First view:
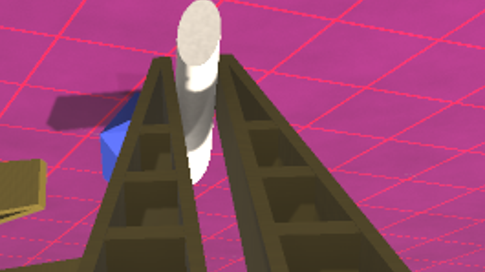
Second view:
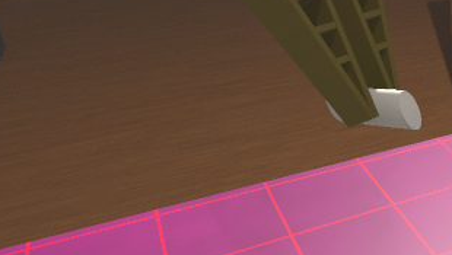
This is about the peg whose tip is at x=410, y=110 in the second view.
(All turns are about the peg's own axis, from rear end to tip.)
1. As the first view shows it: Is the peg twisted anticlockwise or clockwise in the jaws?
clockwise
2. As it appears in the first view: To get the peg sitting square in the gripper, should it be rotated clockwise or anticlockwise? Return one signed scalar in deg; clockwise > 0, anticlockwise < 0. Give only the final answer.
-15
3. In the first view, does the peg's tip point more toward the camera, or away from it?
away
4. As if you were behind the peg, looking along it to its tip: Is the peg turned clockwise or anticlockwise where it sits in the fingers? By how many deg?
clockwise, 15°
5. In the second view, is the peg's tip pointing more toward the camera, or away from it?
toward
